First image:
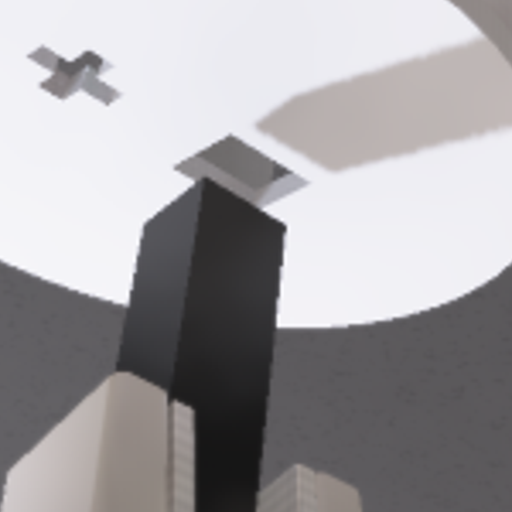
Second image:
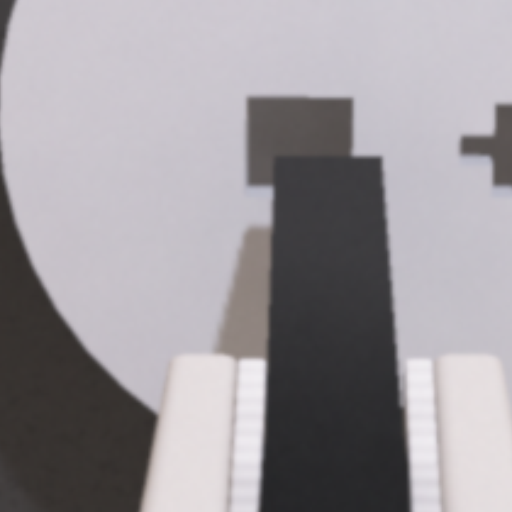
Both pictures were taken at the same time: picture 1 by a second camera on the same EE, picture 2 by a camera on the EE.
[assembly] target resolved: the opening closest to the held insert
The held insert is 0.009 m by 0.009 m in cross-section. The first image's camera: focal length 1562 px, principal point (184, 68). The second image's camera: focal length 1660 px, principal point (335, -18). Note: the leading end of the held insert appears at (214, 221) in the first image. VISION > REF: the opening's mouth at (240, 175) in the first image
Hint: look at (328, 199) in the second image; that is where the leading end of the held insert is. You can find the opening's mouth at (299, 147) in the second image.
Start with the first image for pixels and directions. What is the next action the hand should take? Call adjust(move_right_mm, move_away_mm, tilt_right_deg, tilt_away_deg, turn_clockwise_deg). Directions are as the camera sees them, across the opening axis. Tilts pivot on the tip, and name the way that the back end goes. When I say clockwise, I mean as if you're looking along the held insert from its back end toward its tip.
adjust(1.2, 3.1, -5, 10, 1)
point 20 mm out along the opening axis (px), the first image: (190, 372)
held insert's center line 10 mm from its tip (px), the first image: (201, 314)
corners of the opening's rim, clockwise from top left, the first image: (170, 167), (231, 133), (312, 183), (249, 214)
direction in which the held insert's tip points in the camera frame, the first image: [0.13, -0.70, 0.70]
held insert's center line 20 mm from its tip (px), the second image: (331, 348)
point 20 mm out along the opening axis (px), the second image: (294, 236)
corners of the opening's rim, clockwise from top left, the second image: (245, 95), (353, 97), (351, 199), (245, 197)
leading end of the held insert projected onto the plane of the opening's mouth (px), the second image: (328, 170)
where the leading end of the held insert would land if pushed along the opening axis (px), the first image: (232, 154)
